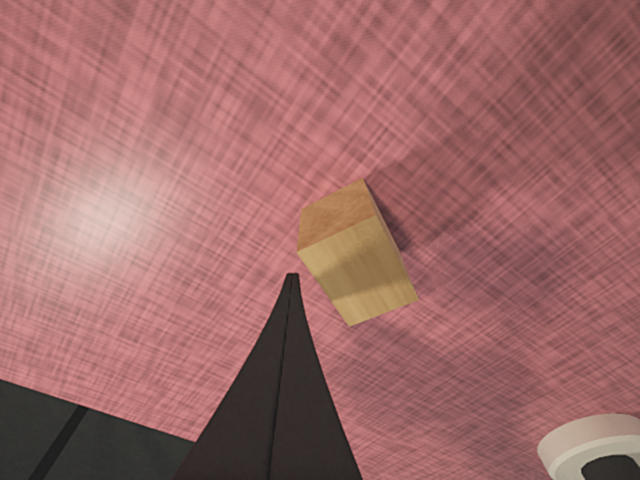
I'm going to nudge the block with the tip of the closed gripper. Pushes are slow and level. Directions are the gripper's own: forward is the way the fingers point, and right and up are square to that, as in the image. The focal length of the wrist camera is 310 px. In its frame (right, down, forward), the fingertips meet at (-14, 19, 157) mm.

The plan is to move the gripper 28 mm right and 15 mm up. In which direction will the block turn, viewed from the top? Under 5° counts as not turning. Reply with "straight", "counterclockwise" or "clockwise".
straight

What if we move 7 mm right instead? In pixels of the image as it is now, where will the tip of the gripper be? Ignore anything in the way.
(307, 277)

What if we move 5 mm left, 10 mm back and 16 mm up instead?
(279, 262)
